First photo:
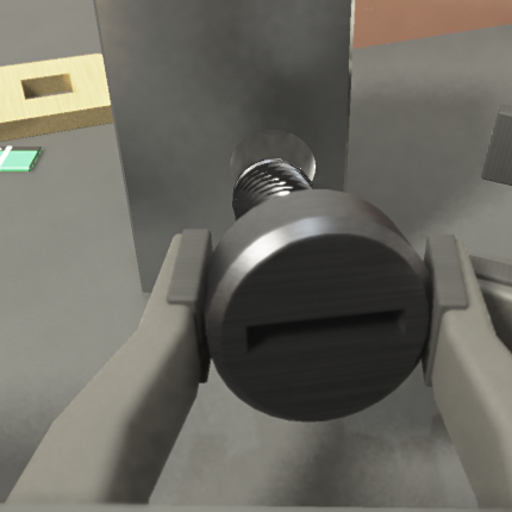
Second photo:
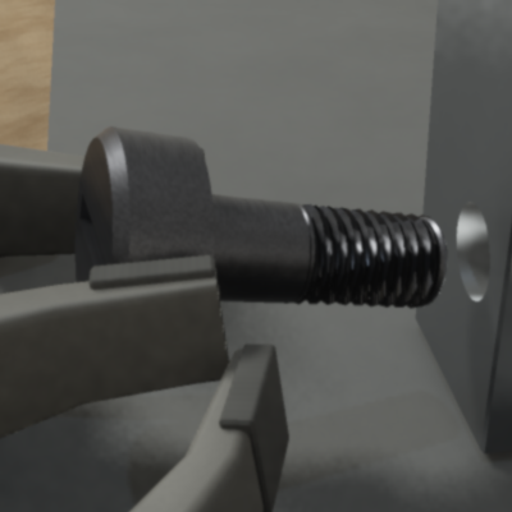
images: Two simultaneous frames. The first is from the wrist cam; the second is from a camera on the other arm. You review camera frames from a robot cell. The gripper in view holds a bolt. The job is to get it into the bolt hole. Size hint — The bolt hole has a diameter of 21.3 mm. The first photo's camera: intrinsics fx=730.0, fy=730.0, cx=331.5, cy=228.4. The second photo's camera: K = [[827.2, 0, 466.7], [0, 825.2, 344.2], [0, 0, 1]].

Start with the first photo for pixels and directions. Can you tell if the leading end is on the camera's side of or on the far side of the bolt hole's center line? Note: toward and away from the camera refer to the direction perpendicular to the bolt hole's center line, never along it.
Far side
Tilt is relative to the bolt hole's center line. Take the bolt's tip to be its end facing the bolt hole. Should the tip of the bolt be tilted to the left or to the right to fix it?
The tip should be tilted to the right.
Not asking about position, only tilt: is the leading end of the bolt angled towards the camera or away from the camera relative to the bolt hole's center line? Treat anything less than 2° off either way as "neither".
Away
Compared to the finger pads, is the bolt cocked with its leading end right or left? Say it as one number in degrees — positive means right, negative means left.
-12
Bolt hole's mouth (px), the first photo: (273, 167)
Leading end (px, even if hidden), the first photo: (272, 196)
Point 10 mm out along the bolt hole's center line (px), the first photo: (271, 188)
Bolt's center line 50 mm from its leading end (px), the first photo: (310, 288)
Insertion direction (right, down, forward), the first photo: [-0.04, -0.59, 0.80]
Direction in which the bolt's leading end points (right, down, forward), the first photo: [-0.21, -0.37, 0.90]
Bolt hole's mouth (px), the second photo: (472, 251)
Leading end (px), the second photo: (424, 262)
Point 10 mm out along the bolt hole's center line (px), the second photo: (428, 255)
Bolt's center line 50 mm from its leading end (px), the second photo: (184, 246)
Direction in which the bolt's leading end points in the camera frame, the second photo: [0.83, 0.00, 0.56]
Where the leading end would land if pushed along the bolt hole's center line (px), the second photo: (472, 258)
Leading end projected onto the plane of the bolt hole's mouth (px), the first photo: (273, 172)
